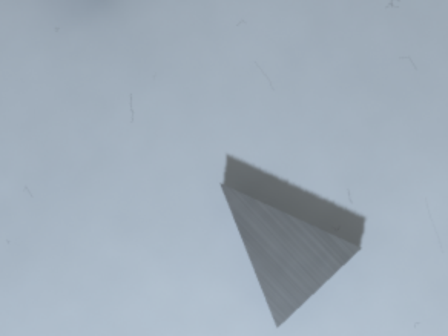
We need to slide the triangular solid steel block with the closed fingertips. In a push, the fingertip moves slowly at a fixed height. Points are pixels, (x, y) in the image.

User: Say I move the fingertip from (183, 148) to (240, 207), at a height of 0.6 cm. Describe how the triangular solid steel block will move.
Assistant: It slides along with almost no turn.
